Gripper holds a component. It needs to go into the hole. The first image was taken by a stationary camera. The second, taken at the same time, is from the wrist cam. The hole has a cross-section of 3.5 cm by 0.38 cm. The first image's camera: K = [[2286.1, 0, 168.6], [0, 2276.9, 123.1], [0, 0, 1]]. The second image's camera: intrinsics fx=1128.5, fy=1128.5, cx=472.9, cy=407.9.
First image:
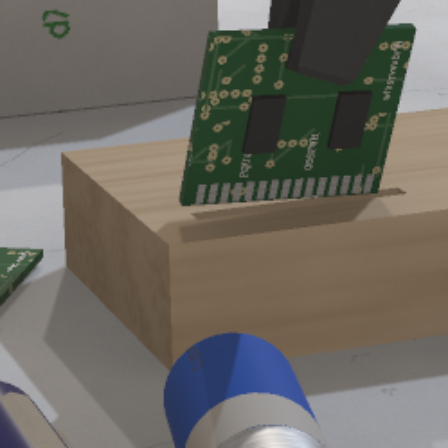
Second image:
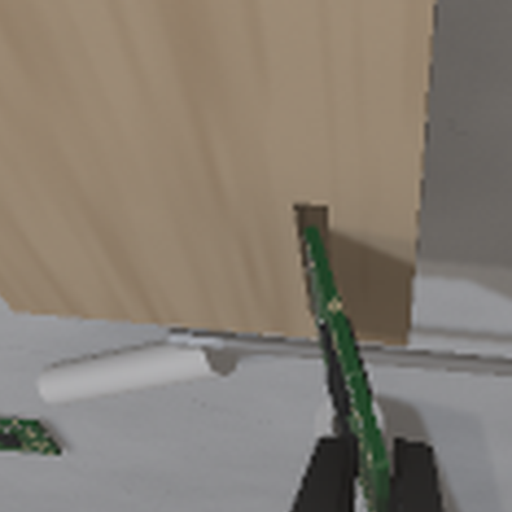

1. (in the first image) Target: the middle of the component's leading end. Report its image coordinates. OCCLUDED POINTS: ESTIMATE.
(279, 197)
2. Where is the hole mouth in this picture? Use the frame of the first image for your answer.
(300, 203)
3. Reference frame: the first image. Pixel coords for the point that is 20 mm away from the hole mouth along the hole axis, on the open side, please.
(297, 79)
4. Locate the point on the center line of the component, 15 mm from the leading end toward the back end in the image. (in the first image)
(295, 117)
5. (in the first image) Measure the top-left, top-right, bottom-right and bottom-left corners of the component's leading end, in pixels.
(178, 200), (373, 188), (377, 194), (181, 207)
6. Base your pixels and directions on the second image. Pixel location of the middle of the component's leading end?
(317, 288)
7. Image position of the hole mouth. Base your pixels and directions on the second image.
(318, 268)
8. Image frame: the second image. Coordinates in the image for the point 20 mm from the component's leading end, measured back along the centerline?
(358, 428)
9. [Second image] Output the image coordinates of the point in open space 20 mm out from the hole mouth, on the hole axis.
(301, 418)
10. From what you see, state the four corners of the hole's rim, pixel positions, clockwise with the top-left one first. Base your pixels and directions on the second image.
(293, 202), (327, 206), (337, 320), (310, 318)
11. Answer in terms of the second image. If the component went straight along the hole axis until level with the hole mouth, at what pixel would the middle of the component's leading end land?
(318, 279)
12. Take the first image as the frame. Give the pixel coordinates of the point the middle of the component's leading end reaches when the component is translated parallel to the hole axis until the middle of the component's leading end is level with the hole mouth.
(279, 205)
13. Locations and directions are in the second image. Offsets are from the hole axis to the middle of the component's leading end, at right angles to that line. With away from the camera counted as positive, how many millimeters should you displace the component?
-3 mm
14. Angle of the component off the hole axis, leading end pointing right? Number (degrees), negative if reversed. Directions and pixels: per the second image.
-21
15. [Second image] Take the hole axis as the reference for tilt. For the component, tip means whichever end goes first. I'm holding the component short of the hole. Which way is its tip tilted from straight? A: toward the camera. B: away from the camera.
B
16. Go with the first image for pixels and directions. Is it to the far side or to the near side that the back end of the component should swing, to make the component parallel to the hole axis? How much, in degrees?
19° to the far side
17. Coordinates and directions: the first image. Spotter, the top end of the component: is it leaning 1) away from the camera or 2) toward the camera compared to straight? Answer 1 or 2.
2
